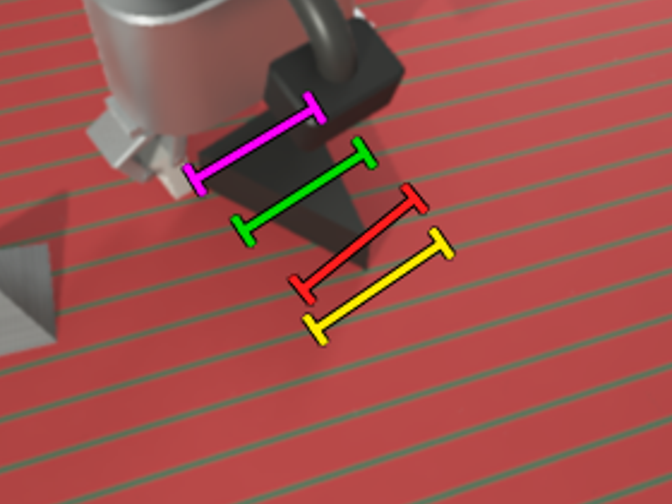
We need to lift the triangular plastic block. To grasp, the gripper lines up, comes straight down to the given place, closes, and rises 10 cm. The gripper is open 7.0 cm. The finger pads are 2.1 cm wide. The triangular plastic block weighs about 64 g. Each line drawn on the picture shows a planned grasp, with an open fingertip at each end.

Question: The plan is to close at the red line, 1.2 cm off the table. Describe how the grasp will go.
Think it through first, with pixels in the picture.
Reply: Open fingertips: (302, 289) and (414, 198)
Way in: clear.
The fingers overlap it by 1.6 cm from their tips.
Width at the pads: 1.2 cm
Once gripped, the pads press on it about 20° from head-on.
Weight: about 64 g
Center of mass: (288, 175), 4.7 cm horizontally from the middle of where it's gripped
The pads can hold that.
Answer: It's held firmly, and lifts cleanly.
